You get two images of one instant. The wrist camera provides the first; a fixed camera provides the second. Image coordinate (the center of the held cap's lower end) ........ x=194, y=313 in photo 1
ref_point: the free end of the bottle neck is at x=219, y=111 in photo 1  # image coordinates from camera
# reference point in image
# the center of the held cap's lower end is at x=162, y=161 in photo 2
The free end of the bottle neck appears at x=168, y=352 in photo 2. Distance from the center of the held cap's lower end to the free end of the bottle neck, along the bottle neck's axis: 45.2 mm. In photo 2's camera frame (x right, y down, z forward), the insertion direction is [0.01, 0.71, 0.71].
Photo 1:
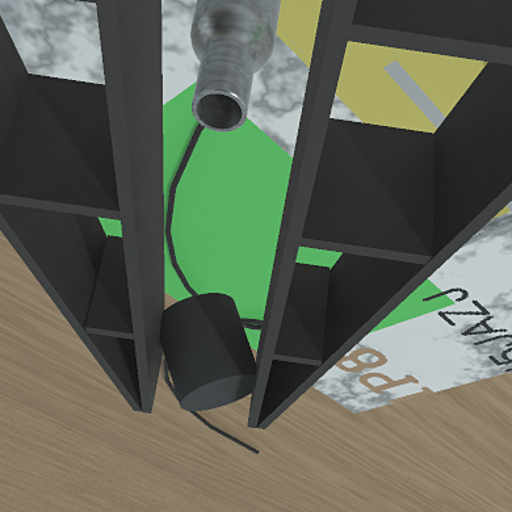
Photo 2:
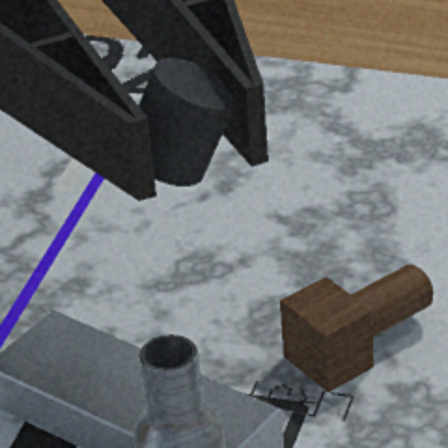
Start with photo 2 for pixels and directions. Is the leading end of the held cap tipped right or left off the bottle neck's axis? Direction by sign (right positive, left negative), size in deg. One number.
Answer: -26

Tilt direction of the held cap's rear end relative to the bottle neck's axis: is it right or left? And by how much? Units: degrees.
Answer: Right, 26 deg

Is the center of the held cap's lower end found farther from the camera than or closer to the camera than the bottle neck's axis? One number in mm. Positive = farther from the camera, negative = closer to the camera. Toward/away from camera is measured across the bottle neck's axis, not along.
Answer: -3

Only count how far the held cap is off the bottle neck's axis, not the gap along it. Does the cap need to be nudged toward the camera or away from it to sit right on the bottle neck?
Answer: Away from it
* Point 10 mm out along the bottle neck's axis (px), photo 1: x=212, y=148
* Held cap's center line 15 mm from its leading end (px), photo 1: x=219, y=388
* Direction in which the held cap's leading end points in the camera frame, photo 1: [-0.31, -0.90, 0.31]
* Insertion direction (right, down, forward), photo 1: [0.12, -0.88, 0.46]
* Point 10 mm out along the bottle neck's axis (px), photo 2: x=163, y=311
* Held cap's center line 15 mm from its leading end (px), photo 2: x=193, y=88
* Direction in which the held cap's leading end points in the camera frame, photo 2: [-0.42, 0.71, 0.56]
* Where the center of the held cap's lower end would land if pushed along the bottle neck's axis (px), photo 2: x=185, y=361
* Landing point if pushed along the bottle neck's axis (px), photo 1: x=227, y=128

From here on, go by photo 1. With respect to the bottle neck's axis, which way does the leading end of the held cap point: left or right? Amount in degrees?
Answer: Left, 26 deg

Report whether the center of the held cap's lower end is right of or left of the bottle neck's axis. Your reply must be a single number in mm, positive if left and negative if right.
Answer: -2

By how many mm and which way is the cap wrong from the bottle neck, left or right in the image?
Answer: 2 mm right
